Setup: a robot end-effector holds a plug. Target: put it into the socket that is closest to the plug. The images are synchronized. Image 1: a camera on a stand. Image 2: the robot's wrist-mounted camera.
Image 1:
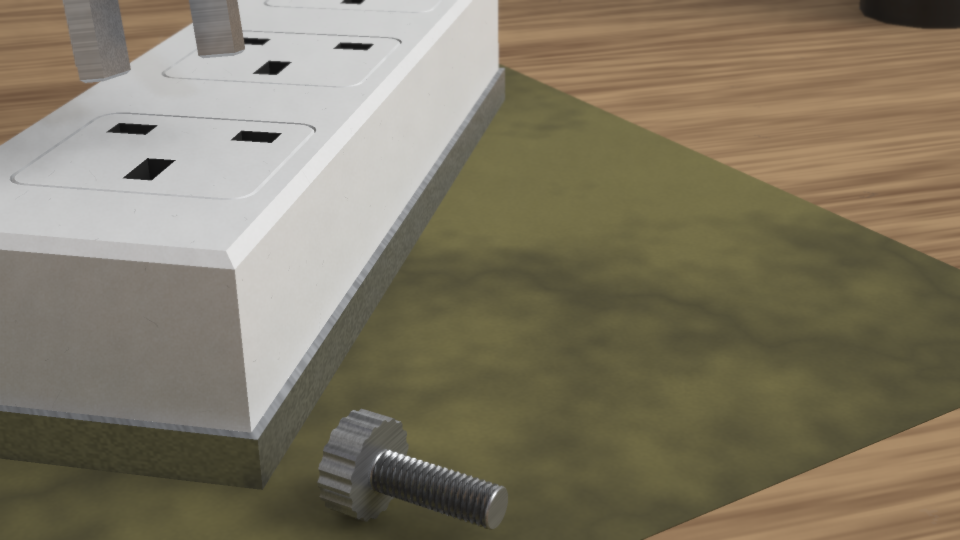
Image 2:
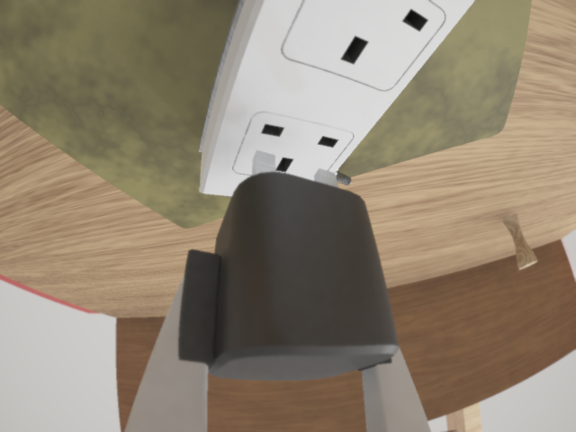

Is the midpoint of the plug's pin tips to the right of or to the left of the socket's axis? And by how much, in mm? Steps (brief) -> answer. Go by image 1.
Tip at [131, 70], socket at [169, 152]
Gap along the axis ≈ 13.8 mm
Pushed straight in, it lands at [142, 154]
Its miss has a component of 27.6 px to the left
Scale that way ≈ 6.46 px/mm
Offset = 27.6 / 6.46 = 4.3 mm
So: 4.3 mm left

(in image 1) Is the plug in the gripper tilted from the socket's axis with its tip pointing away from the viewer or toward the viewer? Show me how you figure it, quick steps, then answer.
If it were straight, the plug would be seen about 74° from end-on
It's seen about 84° from end-on
Its back end leans 84 - 74 = 10° away from the viewer, so its tip points toward the viewer
So: toward
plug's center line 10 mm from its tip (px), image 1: [119, 4]
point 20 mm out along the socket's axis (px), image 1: [154, 29]
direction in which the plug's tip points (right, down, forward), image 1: [0.11, 0.95, 0.28]
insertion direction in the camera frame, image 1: [0.01, 0.90, 0.43]
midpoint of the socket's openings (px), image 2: [291, 152]
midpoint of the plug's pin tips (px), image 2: [284, 183]
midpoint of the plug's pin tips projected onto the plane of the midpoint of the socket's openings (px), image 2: [280, 154]
